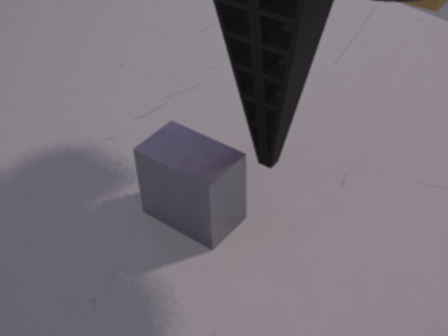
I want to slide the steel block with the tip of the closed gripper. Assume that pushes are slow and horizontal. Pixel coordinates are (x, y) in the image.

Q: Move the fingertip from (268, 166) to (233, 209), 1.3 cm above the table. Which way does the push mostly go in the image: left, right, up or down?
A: down

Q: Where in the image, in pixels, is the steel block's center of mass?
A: (191, 184)

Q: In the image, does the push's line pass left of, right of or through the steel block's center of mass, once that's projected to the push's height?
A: Right of it

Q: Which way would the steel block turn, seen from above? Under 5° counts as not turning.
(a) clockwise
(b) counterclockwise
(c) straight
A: a
